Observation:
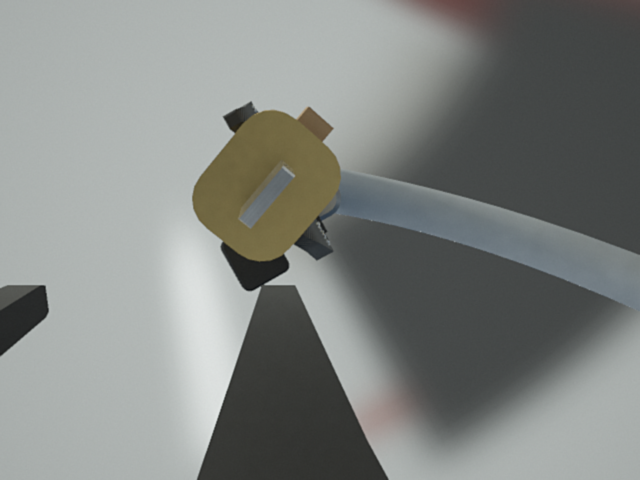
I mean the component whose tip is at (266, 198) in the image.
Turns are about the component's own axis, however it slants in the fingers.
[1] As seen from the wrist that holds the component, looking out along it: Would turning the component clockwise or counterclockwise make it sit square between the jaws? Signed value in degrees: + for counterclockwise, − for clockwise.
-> 21
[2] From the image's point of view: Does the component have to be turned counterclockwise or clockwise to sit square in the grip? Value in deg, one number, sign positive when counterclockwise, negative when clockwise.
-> -21
